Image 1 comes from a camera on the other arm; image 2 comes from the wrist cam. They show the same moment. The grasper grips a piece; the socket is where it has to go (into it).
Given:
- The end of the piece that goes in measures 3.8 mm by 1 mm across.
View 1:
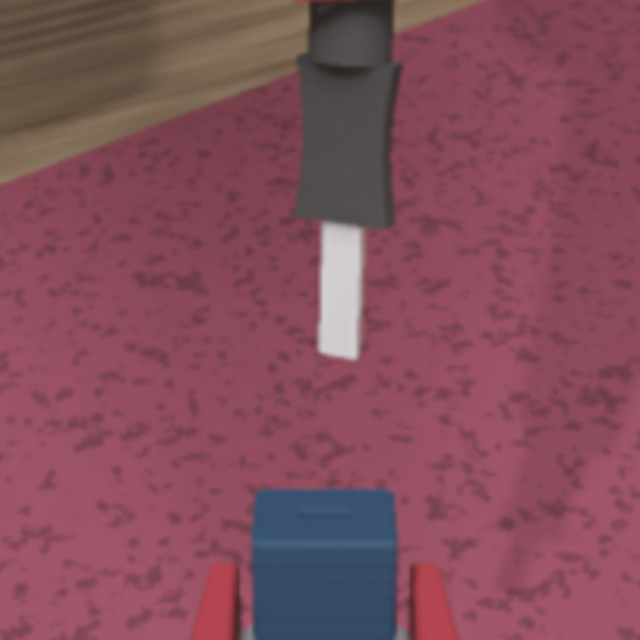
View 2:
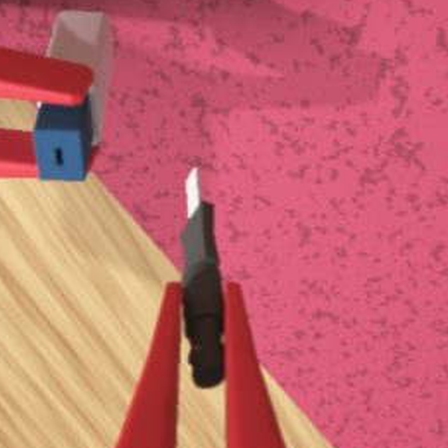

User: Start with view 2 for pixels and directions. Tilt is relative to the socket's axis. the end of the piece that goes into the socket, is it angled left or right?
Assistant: left

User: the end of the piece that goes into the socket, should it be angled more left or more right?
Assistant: right

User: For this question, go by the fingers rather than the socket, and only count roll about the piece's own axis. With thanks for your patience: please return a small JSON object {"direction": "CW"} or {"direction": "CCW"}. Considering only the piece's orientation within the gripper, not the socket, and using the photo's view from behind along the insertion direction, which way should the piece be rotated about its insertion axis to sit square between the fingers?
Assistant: {"direction": "CCW"}

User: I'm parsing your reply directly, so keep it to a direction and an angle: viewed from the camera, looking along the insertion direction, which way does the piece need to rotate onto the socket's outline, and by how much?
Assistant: counterclockwise 26°

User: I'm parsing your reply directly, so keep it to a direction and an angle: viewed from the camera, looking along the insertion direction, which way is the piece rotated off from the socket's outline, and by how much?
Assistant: clockwise 26°

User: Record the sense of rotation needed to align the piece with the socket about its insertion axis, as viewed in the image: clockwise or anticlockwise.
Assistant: anticlockwise

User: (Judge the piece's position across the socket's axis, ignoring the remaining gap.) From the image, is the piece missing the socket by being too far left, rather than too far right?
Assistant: No
